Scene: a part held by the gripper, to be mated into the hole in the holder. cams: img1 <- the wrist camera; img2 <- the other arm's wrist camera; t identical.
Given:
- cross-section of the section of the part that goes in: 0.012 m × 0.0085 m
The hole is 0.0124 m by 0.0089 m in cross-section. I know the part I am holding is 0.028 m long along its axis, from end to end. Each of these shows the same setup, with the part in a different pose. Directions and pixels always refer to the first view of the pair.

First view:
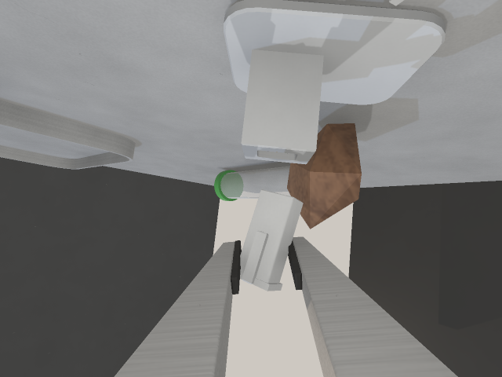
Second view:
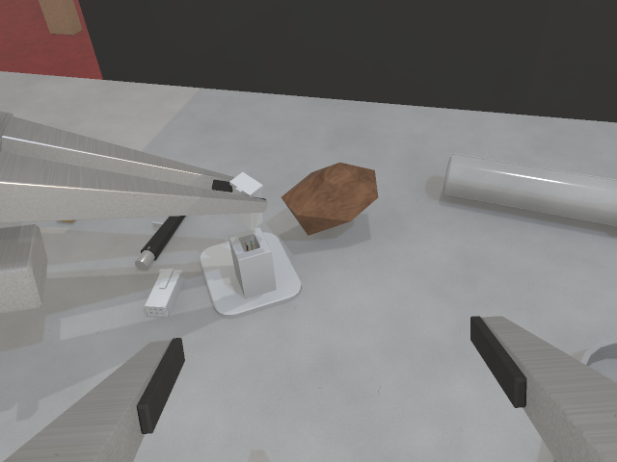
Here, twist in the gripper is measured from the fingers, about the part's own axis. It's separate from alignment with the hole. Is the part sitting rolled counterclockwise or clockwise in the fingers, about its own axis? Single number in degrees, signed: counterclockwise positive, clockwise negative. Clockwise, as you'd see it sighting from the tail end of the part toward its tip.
30
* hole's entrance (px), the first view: (276, 155)
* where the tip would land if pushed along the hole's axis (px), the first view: (285, 158)

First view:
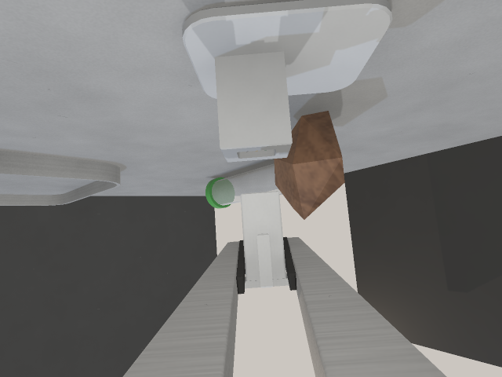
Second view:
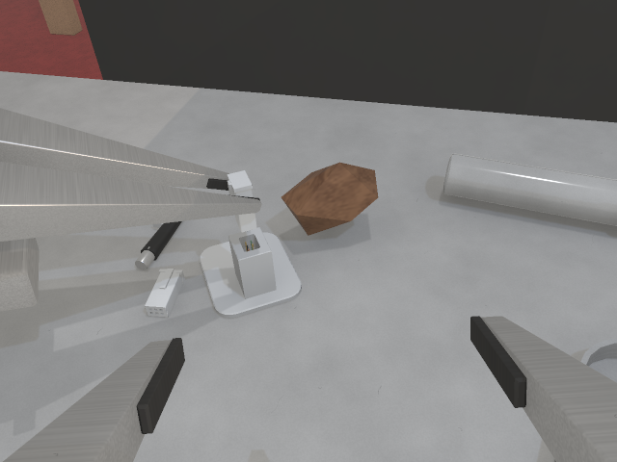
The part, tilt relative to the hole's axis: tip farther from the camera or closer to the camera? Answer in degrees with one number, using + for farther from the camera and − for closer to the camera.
0
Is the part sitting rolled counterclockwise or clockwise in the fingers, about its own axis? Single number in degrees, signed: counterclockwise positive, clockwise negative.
0
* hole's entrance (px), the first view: (256, 154)
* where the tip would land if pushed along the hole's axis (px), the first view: (256, 154)

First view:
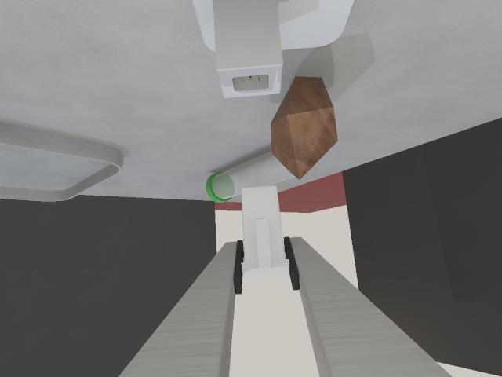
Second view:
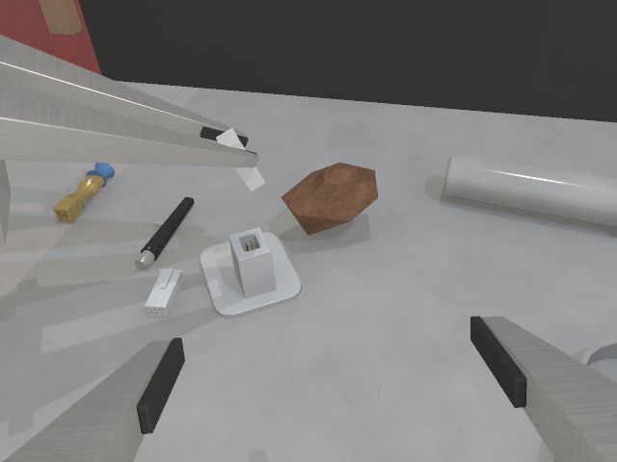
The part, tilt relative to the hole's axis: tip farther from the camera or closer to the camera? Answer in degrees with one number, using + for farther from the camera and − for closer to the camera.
21
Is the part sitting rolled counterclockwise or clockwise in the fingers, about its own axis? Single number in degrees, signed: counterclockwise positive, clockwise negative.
0
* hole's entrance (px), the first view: (250, 83)
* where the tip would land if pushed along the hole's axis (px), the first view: (251, 94)

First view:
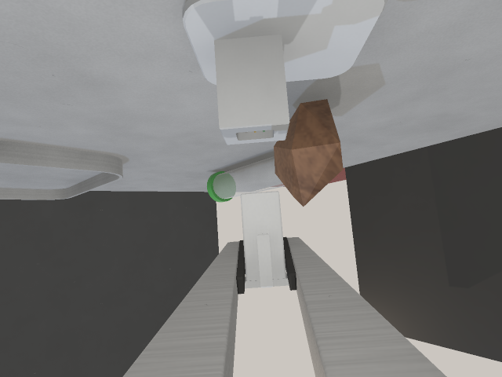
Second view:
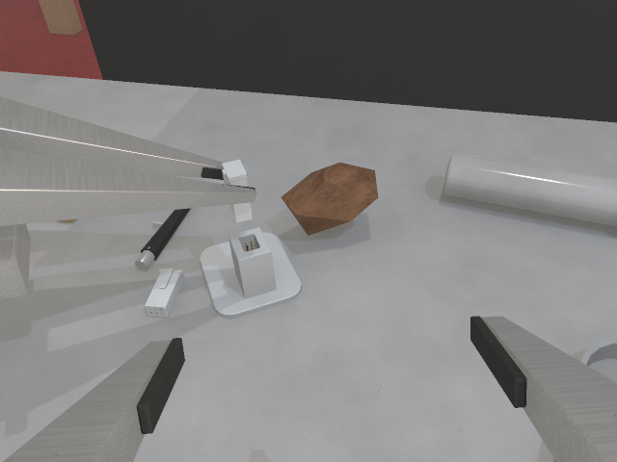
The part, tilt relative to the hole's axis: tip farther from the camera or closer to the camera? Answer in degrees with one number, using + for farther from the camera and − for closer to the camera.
0
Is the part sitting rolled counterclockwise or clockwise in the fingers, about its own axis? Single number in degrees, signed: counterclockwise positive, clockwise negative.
0
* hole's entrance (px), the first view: (255, 135)
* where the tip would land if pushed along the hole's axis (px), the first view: (255, 133)

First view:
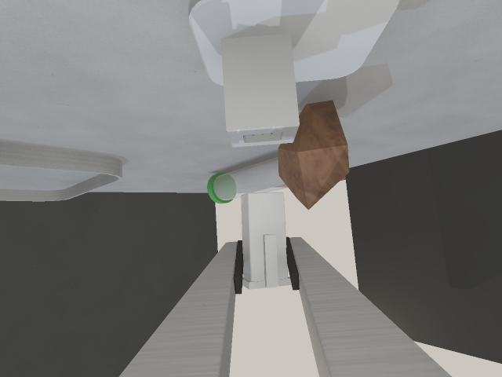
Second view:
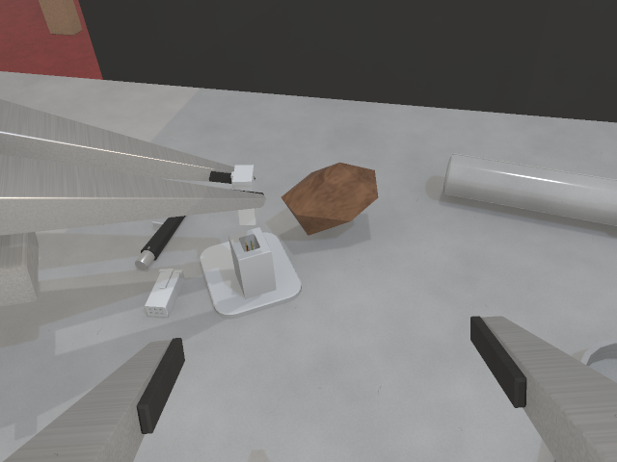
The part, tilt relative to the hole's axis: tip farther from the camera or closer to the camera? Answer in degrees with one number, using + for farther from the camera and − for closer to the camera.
-1
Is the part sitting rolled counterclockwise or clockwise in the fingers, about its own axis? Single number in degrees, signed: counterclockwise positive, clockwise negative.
-20
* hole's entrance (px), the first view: (262, 137)
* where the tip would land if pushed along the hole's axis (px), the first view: (257, 139)

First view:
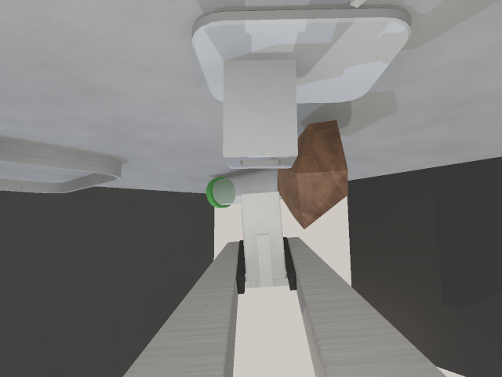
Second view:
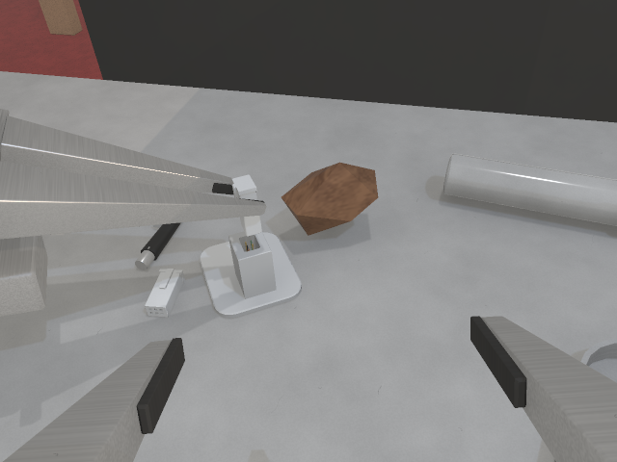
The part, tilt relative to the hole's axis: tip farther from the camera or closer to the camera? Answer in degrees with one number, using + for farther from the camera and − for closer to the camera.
0
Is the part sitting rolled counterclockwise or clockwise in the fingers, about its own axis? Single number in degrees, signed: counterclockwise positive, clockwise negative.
0
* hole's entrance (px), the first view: (260, 163)
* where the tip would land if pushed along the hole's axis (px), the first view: (259, 164)
